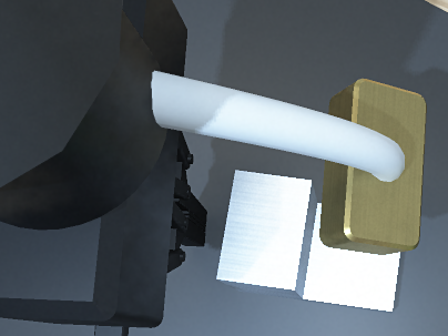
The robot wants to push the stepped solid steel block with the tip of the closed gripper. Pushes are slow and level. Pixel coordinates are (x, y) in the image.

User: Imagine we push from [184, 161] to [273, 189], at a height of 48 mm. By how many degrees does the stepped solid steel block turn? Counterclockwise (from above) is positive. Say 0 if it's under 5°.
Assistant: -16
